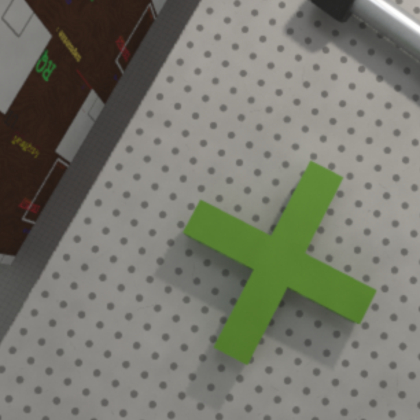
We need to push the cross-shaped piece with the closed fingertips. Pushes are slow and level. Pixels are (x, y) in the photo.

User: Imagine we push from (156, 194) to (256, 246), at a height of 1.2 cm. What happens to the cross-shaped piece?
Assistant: It slides along with almost no turn.
